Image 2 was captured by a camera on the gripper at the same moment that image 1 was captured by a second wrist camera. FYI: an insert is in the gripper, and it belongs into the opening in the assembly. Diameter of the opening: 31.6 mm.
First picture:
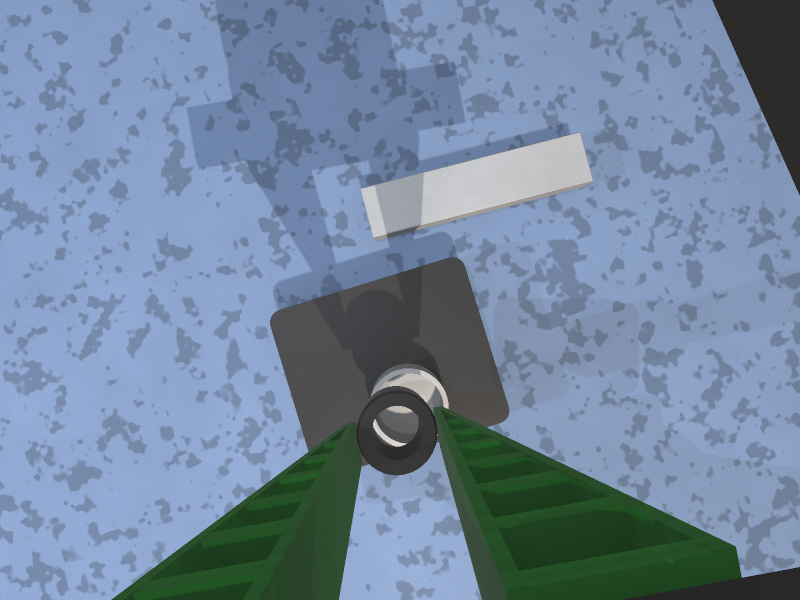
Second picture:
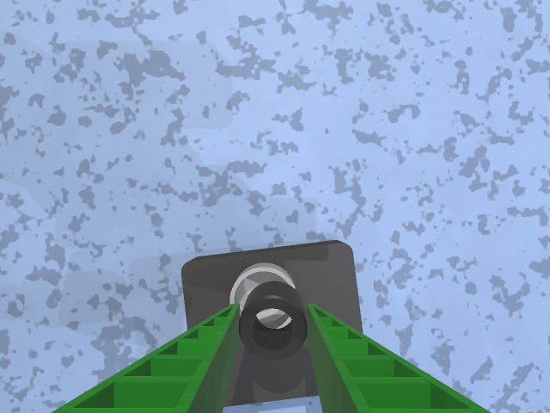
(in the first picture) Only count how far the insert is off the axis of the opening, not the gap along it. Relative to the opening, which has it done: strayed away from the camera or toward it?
away

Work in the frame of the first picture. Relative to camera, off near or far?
Far

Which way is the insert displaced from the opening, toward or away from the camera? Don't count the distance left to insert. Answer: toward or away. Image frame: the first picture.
away

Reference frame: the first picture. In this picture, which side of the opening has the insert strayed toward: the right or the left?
It has strayed toward the left.

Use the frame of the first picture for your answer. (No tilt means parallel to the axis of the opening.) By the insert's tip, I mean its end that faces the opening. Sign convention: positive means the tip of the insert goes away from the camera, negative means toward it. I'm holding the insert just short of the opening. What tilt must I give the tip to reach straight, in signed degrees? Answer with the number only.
-7.6

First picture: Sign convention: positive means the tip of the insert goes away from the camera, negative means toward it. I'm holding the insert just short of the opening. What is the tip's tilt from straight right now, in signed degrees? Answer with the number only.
7.6
